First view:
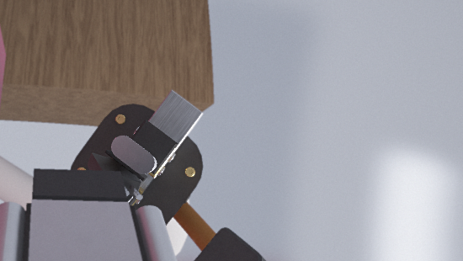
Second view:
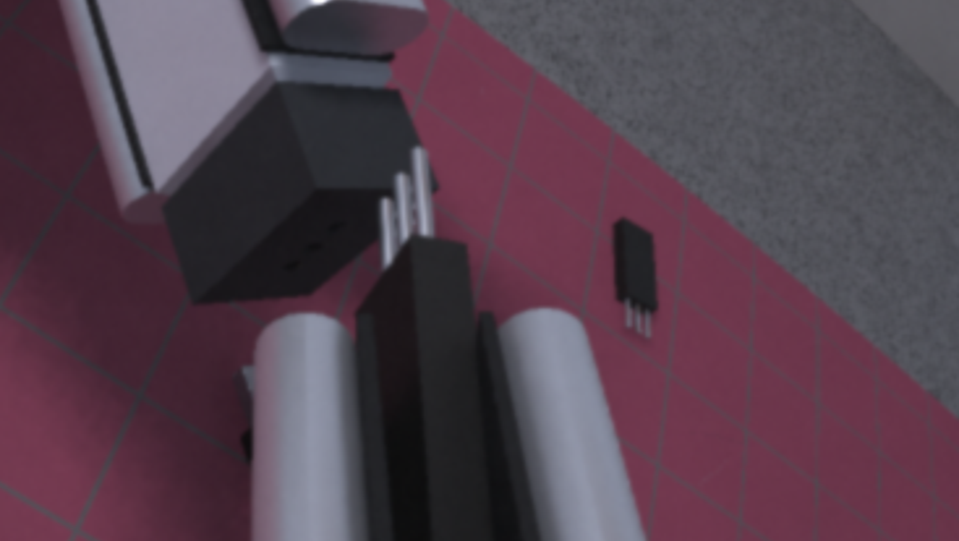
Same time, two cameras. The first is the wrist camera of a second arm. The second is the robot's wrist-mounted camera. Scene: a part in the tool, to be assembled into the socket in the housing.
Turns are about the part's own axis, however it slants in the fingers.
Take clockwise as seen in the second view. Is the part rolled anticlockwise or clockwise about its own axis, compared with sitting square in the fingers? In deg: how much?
18.5° clockwise
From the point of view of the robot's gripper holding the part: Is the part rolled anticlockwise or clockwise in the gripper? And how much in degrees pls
18.5° clockwise
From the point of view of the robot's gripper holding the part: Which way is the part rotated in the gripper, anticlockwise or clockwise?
clockwise
